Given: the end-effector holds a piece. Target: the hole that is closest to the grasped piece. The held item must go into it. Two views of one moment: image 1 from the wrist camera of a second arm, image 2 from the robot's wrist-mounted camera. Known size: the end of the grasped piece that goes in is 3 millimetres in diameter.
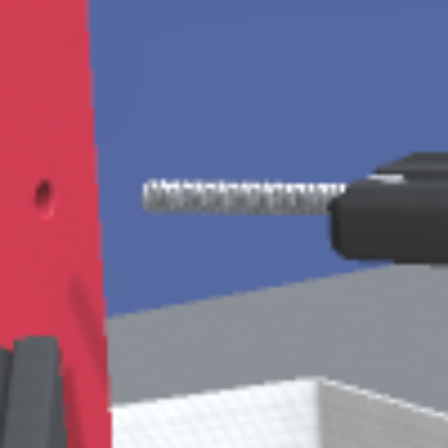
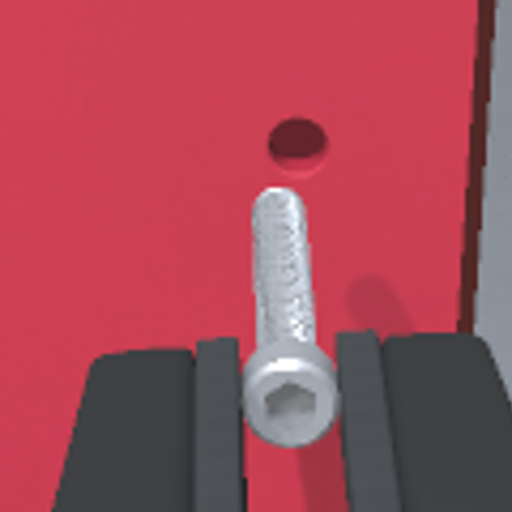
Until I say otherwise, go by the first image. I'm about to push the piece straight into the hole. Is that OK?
Not yet. Swing the piece's rear end 2° towards the camera, pivoting on its tip. Move the piece 1.1 mm away from the camera. Then push it straight in.
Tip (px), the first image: (148, 197)
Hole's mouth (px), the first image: (44, 199)
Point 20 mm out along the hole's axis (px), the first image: (234, 202)
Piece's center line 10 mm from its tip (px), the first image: (247, 198)
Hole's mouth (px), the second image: (298, 147)
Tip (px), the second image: (278, 210)
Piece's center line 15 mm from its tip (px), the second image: (285, 321)
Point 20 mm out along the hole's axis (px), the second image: (295, 278)
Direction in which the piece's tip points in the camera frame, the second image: [0.06, -0.36, 0.93]
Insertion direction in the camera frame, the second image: [0.09, -0.35, 0.93]
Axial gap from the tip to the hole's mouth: 11.7 mm
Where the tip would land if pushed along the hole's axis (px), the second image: (280, 138)
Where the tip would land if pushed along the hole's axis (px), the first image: (39, 195)
